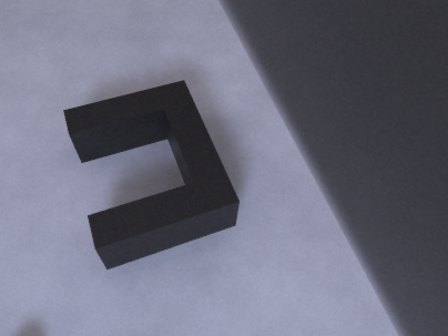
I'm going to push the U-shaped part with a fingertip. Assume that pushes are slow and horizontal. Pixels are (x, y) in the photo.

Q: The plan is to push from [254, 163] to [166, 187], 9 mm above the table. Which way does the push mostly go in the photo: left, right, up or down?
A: left

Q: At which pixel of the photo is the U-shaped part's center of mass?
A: [160, 163]

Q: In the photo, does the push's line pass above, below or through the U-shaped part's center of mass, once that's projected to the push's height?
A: Below it

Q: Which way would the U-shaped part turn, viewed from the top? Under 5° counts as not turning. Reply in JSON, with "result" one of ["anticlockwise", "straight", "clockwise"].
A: {"result": "clockwise"}
